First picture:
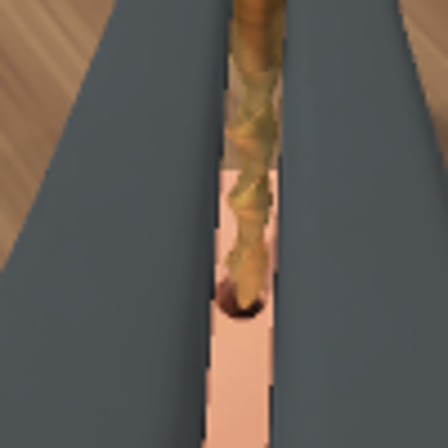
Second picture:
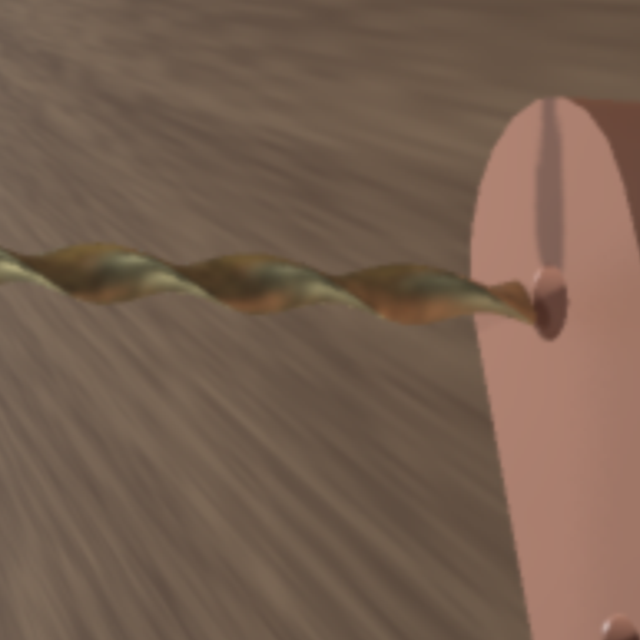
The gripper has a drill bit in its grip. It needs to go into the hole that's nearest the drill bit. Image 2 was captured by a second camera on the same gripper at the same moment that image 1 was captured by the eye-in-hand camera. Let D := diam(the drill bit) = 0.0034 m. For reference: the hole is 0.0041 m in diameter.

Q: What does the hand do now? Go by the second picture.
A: It's lined up and straight, so push it straight in.
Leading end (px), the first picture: [244, 288]
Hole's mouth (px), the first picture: [241, 294]
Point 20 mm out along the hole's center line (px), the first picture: [249, 151]
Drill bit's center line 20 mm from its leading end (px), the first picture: [251, 141]
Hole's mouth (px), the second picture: [548, 302]
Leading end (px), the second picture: [523, 302]
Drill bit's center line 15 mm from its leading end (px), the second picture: [253, 284]
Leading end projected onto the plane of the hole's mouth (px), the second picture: [551, 304]
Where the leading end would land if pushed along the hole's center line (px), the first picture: [243, 298]
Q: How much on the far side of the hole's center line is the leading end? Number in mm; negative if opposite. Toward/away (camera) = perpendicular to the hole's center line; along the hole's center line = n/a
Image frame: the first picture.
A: -0.3
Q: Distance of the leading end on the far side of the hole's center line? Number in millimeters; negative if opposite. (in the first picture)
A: -0.3
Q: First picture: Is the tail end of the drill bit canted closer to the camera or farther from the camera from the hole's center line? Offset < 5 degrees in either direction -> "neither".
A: neither
